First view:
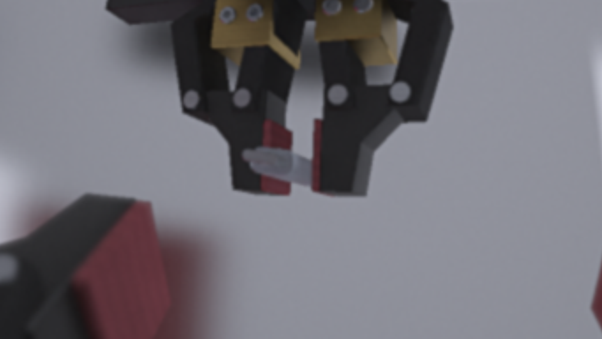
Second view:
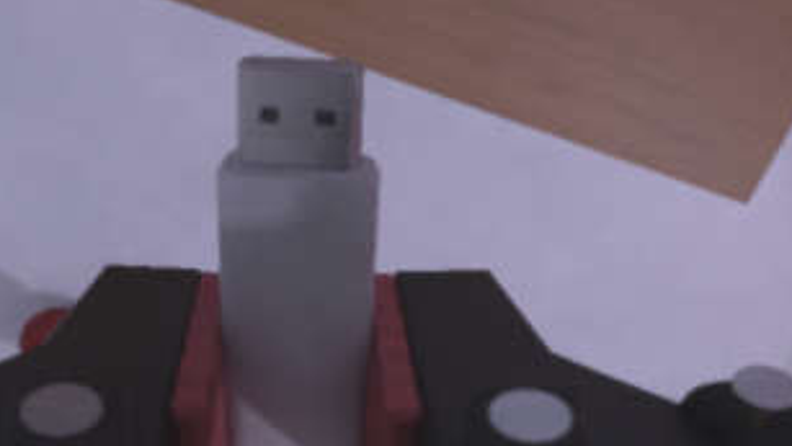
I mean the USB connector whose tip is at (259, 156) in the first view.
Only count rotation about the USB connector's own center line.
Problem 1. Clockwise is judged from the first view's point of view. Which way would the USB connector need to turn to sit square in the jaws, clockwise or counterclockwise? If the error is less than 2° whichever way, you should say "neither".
counterclockwise

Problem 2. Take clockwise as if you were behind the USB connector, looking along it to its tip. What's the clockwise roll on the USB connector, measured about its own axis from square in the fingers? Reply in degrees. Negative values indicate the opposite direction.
-7

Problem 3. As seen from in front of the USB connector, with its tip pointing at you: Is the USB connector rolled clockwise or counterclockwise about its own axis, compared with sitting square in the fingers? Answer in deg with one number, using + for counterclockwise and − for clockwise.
-7

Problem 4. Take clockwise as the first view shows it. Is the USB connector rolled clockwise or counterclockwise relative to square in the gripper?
clockwise
